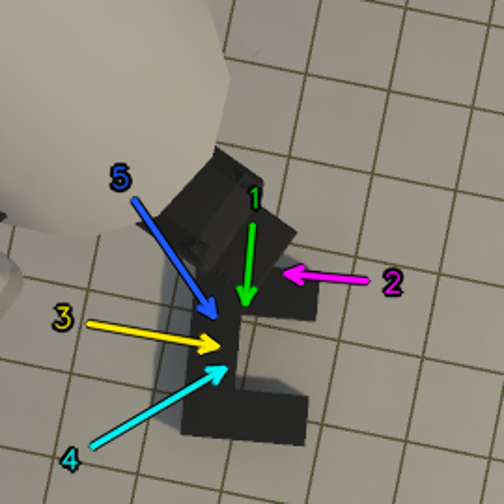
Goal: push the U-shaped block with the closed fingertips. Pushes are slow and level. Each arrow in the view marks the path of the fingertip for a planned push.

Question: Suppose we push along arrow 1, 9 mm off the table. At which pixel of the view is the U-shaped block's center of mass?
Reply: [241, 352]

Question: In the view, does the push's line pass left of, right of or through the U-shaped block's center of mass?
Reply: Through it

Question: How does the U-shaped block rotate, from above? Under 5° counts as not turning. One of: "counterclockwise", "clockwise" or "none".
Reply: none
